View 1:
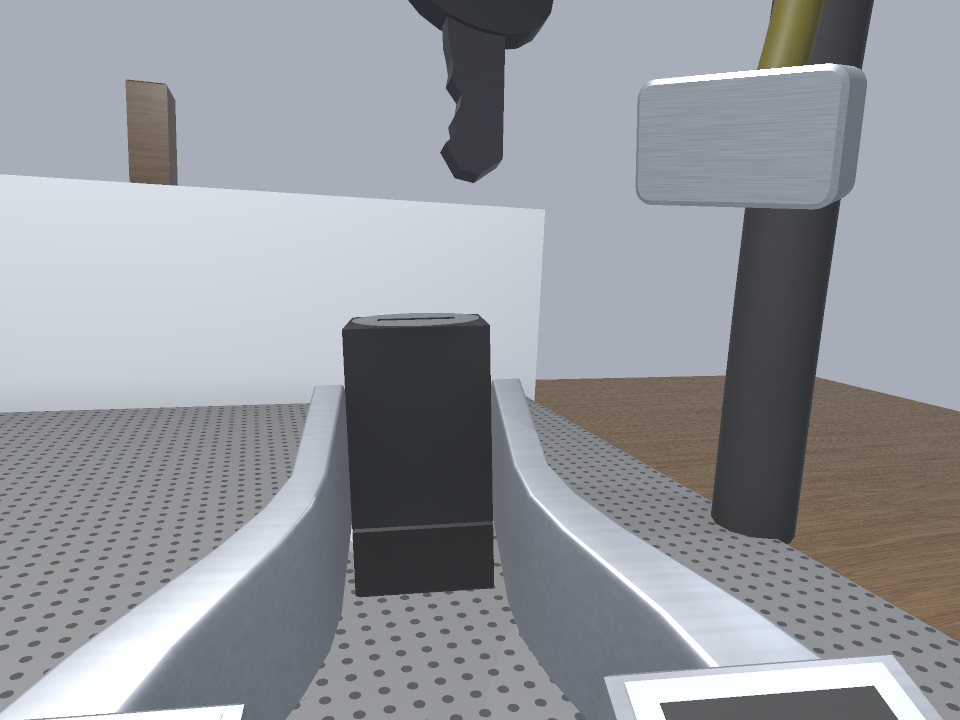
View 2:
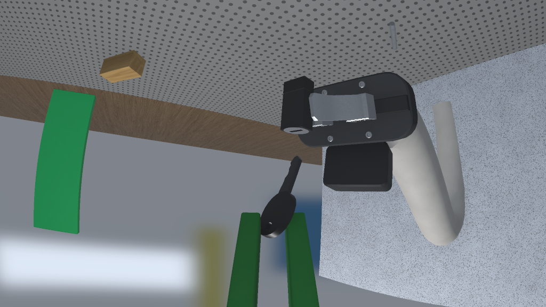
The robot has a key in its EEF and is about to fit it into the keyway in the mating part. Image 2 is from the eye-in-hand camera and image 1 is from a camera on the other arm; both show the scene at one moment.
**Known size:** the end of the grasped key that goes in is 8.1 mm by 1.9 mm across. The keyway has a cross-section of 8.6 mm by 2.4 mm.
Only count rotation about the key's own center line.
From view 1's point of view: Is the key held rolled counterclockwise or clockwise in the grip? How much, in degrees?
35 degrees counterclockwise
